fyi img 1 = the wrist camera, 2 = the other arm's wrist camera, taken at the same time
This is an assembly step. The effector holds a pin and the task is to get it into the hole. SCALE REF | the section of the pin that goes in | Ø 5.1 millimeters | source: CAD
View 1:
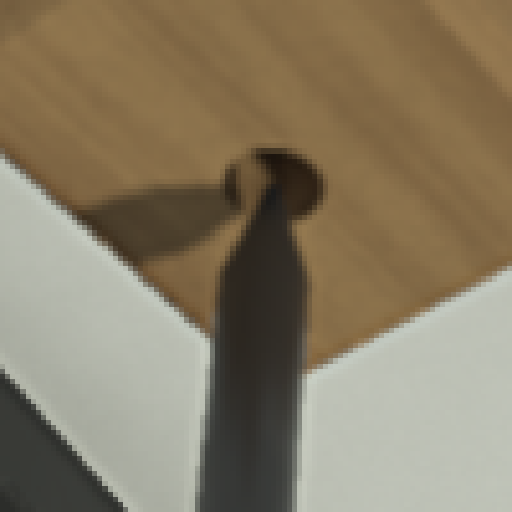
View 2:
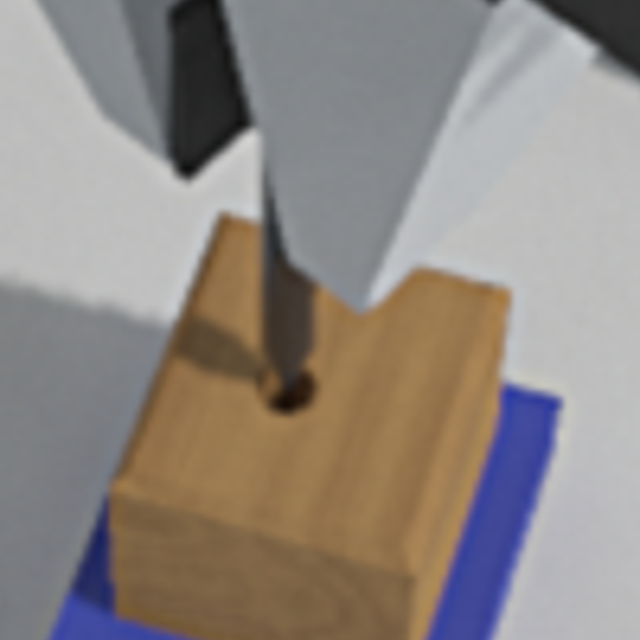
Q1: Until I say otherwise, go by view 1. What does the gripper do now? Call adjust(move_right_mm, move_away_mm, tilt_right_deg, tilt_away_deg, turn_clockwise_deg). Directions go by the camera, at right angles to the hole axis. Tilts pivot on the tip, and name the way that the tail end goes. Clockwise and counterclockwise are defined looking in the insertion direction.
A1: adjust(0.1, 0.0, 0, 0, 0)
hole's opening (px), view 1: (274, 186)
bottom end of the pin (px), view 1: (272, 188)
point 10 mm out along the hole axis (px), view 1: (263, 314)
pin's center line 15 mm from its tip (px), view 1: (255, 385)
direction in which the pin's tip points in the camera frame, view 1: [0.00, -0.82, 0.57]
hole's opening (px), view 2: (286, 388)
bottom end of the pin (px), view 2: (286, 386)
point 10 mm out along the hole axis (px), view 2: (288, 327)
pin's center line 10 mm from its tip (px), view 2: (287, 325)
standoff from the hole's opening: 0 mm
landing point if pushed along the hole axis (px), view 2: (286, 387)
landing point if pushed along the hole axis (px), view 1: (272, 186)
